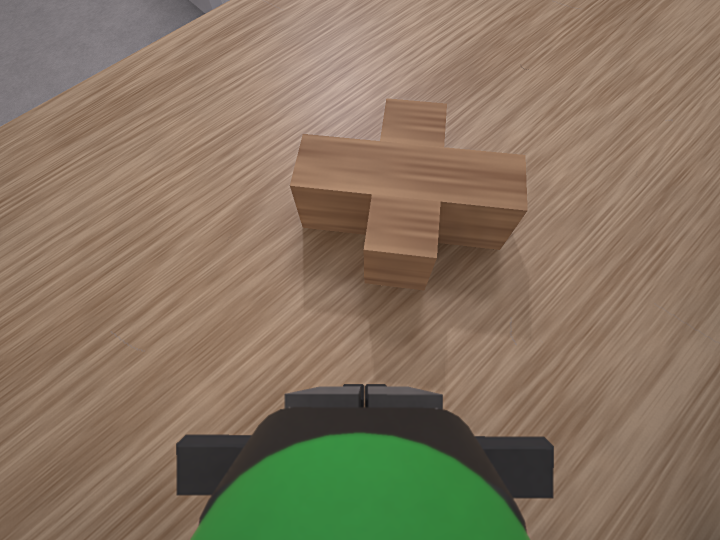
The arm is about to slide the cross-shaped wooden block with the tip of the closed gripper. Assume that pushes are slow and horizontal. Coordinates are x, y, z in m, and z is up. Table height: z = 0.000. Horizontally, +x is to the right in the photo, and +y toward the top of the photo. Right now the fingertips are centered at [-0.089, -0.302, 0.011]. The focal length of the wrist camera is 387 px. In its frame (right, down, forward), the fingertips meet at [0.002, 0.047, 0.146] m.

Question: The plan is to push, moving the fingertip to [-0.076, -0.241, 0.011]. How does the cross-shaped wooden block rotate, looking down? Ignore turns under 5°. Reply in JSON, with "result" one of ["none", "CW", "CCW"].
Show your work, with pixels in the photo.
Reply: The push goes from [364, 393] to [394, 250].
In the photo, it goes mostly up.
The center of mass is at [405, 194]. Projected to the push's height, it's at [404, 201].
The push's line passes through the center of mass.
Pushing up, through the center of mass, slides it with almost no turn.
Answer: {"result": "none"}
